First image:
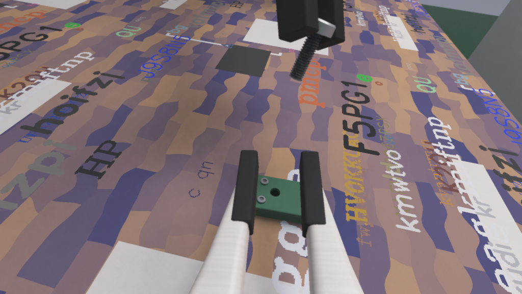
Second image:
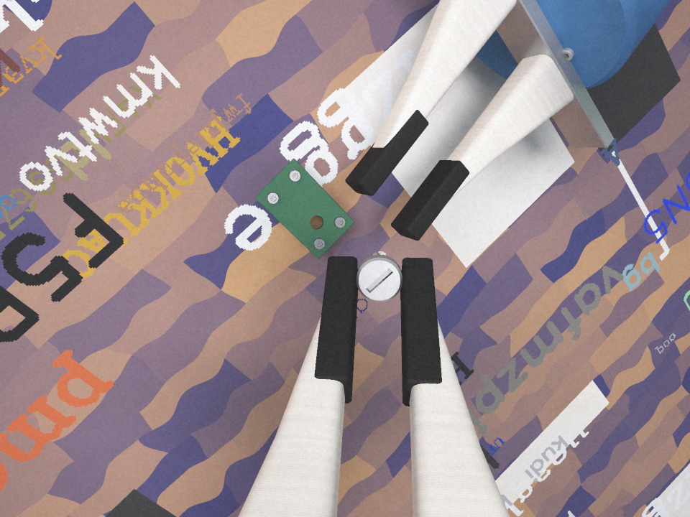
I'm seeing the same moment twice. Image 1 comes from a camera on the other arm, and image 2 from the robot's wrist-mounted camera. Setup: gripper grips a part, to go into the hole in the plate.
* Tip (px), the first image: [295, 78]
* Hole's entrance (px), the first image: [275, 192]
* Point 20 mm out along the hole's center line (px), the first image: [279, 172]
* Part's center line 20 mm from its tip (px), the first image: [318, 27]
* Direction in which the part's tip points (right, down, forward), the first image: [-0.36, 0.79, 0.50]
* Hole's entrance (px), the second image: [316, 222]
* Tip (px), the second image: [379, 260]
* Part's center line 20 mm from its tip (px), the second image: [379, 278]
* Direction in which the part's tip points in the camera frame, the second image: [0.08, -0.21, 0.97]
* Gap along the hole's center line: 79.3 mm
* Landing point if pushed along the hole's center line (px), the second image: [320, 226]
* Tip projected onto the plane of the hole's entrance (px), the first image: [271, 190]
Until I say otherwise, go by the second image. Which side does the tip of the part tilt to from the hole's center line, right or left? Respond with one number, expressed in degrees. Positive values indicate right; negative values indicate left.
21
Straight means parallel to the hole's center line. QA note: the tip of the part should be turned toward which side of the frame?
Left
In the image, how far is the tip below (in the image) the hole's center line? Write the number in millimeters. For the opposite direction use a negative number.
2.2
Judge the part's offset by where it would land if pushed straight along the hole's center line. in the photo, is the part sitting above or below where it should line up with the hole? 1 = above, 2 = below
2
